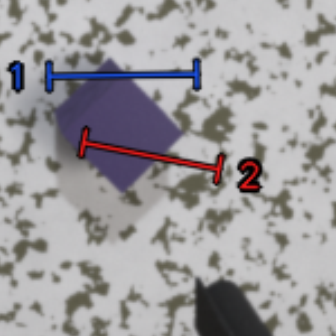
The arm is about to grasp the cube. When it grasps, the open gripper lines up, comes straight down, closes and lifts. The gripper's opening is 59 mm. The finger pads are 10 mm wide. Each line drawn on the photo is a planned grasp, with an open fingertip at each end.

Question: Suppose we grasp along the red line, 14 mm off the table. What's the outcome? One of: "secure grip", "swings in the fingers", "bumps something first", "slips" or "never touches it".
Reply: bumps something first
